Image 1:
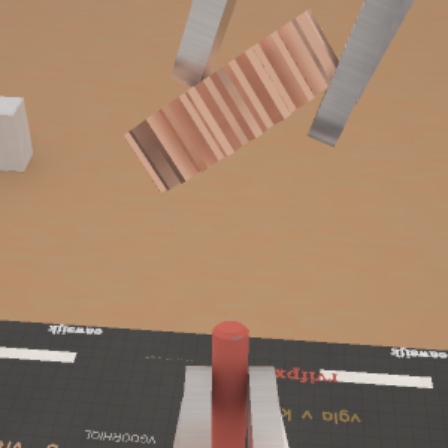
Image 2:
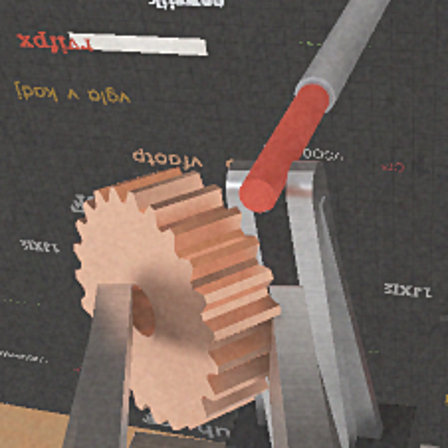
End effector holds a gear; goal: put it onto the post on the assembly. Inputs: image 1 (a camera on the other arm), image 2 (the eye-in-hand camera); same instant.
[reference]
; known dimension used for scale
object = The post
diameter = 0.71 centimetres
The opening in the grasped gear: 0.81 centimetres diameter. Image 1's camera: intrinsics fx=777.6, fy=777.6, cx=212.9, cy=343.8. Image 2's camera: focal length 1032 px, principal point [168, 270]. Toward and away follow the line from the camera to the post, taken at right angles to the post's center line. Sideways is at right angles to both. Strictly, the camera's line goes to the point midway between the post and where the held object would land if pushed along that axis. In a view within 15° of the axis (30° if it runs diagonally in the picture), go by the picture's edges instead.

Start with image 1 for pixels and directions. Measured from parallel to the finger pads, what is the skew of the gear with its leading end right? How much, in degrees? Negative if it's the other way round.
54
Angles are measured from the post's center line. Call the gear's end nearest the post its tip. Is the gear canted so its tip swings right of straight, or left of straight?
Right
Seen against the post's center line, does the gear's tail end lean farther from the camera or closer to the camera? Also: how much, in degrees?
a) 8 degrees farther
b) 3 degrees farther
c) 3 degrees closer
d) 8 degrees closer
a
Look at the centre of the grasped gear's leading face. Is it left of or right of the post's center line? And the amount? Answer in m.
Right, 0.0024 m
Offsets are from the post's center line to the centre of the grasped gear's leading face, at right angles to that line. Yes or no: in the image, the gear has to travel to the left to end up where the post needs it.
Yes
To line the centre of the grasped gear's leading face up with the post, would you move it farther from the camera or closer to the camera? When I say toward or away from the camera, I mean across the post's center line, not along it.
Closer
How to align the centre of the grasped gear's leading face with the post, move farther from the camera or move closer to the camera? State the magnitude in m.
Closer, 0.0047 m
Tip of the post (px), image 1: [230, 326]
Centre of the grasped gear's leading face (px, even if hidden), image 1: [249, 132]
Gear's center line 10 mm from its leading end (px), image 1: [218, 81]
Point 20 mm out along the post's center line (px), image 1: [233, 226]
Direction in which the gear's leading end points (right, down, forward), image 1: [0.54, 0.80, 0.27]
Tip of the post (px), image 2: [255, 198]
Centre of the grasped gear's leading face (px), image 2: [201, 287]
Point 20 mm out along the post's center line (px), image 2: [221, 257]
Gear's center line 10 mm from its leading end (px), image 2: [147, 307]
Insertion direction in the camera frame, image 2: [0.35, -0.54, 0.76]
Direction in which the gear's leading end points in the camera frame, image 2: [0.82, -0.30, 0.49]
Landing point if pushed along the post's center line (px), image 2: [266, 176]
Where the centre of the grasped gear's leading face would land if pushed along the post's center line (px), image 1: [243, 316]
